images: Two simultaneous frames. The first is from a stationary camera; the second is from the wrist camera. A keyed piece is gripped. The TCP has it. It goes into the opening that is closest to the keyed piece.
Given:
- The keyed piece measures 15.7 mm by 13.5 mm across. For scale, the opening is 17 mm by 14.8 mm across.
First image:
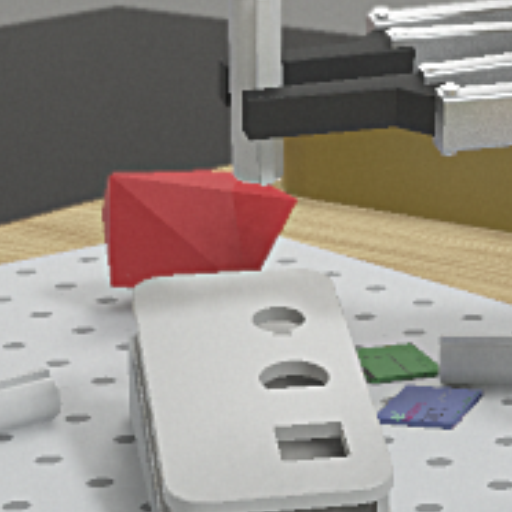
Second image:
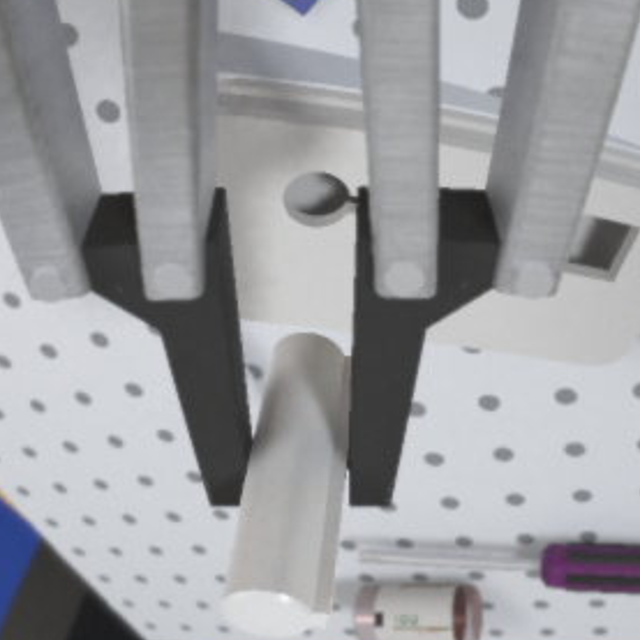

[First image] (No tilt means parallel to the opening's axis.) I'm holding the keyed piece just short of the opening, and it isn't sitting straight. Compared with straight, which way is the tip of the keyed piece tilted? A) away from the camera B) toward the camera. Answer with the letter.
B

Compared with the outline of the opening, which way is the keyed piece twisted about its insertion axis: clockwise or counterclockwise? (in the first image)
It's twisted counterclockwise.

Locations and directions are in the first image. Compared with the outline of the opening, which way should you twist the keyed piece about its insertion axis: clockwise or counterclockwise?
Twist it clockwise.

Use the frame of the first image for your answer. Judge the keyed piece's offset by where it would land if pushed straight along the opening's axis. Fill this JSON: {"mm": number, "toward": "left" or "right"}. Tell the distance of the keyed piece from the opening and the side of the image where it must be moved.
{"mm": 5, "toward": "right"}
